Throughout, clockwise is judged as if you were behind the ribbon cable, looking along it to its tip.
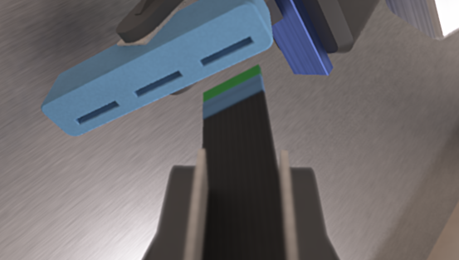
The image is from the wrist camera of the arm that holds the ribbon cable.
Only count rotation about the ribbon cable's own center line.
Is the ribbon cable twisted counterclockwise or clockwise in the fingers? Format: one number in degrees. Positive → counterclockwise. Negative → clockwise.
+30
